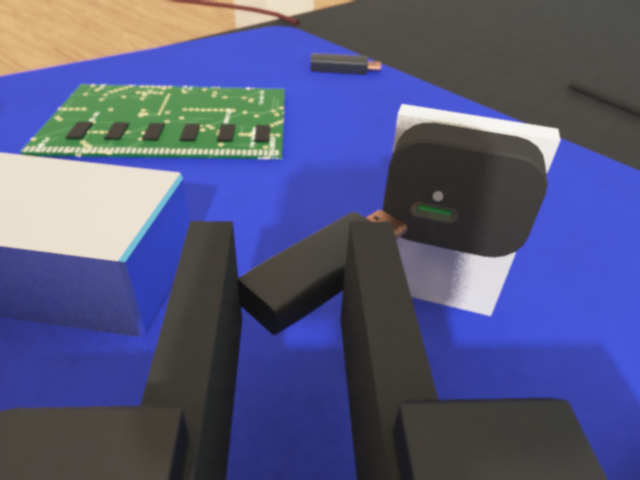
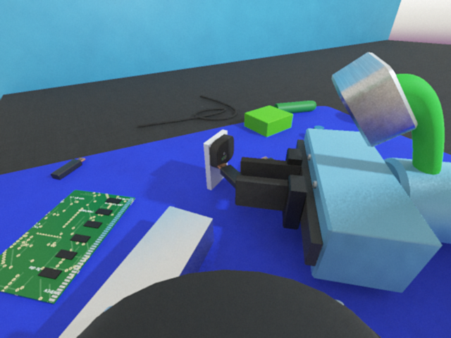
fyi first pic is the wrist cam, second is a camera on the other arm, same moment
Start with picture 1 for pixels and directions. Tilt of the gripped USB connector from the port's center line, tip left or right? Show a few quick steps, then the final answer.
Tip at (392, 220)
30 mm back along its center line: (285, 288)
If it were straight, that would be at (359, 324)
The difference has a component of 83.8 px left
At about 5.82 px/mm, that's 83.8 / 5.82 = 14.4 mm
Its rear end leans asin(14.4 / 30) = 29° that way, so its tip points right
=> Right

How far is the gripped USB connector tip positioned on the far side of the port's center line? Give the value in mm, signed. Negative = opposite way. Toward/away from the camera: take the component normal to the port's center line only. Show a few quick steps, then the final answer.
Picture 1: tip at (392, 220), port at (434, 212)
Picture 2: tip at (221, 165), port at (224, 157)
Let g be the gap along the axis, d the offset away from picture 1's camera, and s the offset to the right in picture 1
s ≈ -7.9 mm
In picture 1 it looks 3.2 mm out along the axis: 0.56 g + 0.82 d + 0.06 s = 3.2
In picture 2 it looks -0.3 mm out along the axis: 0.9 g + 0.25 d + 0.37 s = -0.3
Solving: g = 2.1 mm, d = 3.1 mm
=> 3.1
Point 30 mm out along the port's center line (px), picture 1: (412, 316)
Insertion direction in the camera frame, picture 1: [0.29, -0.60, 0.75]
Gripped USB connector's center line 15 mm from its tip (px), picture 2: (230, 173)
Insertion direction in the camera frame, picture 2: [-0.86, -0.28, 0.43]
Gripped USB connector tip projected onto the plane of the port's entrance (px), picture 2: (219, 164)
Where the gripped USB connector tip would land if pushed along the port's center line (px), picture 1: (394, 215)
